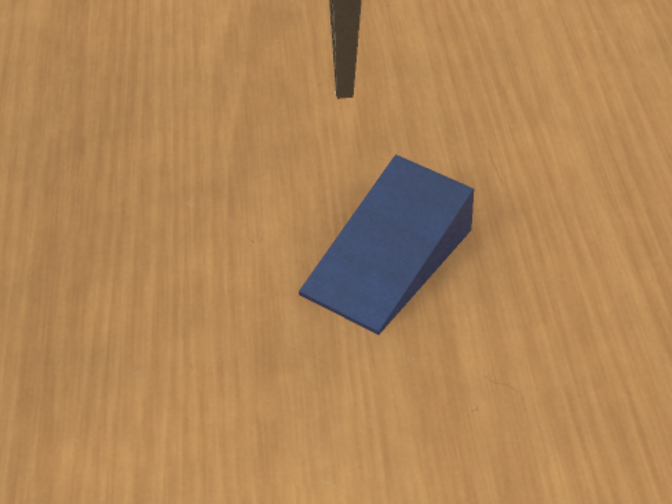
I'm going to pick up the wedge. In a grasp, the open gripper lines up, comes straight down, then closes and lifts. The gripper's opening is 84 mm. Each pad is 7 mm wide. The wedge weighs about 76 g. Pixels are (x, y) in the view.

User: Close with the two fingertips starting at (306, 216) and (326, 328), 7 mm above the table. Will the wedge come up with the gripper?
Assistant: No.
